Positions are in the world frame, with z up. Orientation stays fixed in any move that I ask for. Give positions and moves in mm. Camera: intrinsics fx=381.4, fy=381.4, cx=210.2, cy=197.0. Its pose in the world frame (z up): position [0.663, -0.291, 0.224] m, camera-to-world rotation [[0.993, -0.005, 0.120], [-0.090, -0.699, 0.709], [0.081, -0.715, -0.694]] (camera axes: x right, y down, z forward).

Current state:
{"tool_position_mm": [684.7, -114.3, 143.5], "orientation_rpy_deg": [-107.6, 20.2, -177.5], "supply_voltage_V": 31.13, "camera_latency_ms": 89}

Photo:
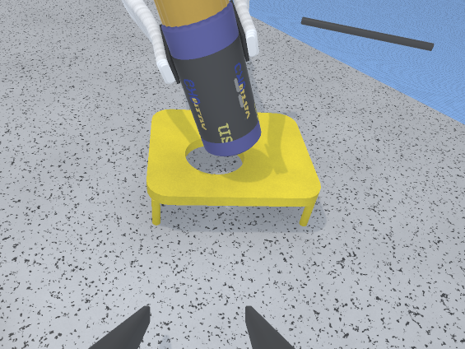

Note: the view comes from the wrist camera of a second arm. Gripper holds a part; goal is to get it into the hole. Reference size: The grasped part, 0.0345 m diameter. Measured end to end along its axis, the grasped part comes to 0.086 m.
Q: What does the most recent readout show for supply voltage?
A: 31.13 V

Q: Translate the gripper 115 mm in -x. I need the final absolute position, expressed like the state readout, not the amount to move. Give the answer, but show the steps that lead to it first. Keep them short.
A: Now at [684.7, -114.3, 143.5]
Move by [-115.0, 0.0, 0.0]
x: 684.7 - 115.0 = 569.7
y: -114.3 + 0.0 = -114.3
z: 143.5 + 0.0 = 143.5
Final answer: [569.7, -114.3, 143.5]
